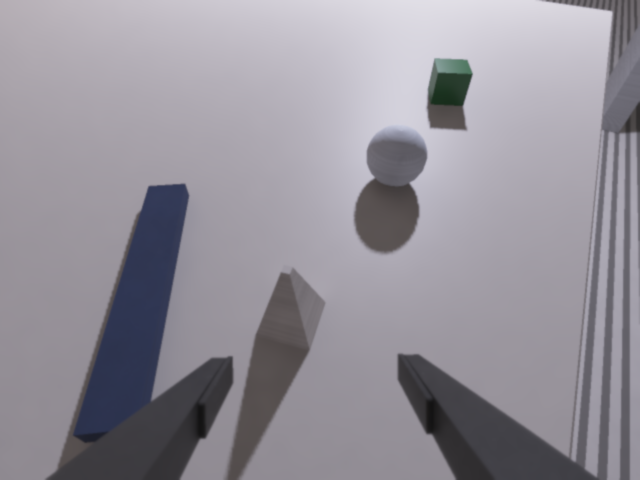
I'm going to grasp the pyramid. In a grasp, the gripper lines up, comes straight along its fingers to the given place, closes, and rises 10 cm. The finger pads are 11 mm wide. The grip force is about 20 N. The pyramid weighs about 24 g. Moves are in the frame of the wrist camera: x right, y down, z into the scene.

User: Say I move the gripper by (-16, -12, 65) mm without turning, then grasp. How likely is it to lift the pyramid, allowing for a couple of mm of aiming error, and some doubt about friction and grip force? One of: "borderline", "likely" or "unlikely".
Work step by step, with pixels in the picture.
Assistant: Open fingertips: (231, 309) and (346, 308)
Their height above the table: 31 mm
Way in: clear.
The fingers overlap it by 1 mm from their tips.
They meet a corner or a slope.
That's too steep for friction to hold.
Answer: unlikely
